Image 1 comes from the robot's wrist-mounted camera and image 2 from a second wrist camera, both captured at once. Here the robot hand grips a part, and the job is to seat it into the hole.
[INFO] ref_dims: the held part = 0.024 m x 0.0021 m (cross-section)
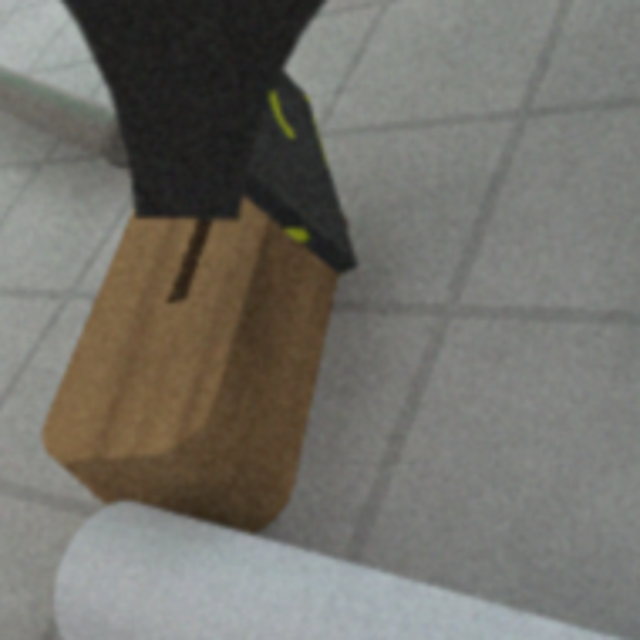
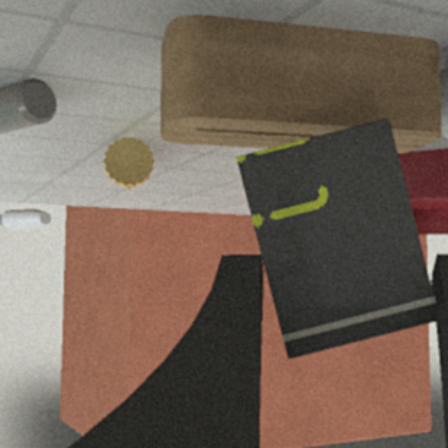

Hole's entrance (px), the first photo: (203, 222)
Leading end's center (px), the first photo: (324, 180)
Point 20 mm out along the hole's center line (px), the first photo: (110, 98)
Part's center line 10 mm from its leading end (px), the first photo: (272, 131)
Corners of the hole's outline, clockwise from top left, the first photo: (219, 156), (235, 152), (185, 299), (167, 302)
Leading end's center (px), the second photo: (312, 137)
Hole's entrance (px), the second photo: (265, 133)
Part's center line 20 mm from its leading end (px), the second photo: (344, 263)
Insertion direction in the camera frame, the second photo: [0.00, -0.99, 0.10]
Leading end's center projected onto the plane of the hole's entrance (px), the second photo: (312, 109)
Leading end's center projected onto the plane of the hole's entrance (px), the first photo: (341, 208)

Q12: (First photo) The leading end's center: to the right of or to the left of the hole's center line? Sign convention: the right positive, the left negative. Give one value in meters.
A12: 0.014

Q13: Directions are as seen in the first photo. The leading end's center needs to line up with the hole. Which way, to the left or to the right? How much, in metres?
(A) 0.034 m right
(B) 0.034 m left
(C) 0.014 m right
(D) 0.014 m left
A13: D

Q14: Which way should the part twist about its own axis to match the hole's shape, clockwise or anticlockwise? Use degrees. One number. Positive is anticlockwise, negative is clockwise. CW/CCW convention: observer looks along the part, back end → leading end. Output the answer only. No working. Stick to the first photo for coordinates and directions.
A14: -17

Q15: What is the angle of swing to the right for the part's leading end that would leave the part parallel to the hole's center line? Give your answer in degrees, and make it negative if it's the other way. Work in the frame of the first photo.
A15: -11

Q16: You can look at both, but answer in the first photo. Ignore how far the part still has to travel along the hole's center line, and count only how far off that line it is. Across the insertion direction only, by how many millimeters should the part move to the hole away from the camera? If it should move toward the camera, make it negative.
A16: +13 mm

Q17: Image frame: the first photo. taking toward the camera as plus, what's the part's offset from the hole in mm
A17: +13 mm

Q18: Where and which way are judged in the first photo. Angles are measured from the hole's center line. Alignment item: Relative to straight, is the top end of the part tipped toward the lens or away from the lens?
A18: The top end is tipped 11° toward the lens.

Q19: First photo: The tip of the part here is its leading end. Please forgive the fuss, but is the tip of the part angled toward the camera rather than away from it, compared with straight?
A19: No

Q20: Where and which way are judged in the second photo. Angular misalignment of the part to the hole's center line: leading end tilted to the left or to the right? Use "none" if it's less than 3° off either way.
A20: Left

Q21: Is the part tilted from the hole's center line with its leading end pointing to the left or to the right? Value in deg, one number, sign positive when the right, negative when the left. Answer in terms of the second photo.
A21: -14

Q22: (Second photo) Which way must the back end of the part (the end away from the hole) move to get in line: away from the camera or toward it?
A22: Toward it

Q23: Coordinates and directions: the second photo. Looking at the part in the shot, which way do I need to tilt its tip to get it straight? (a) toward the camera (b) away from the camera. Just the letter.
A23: b
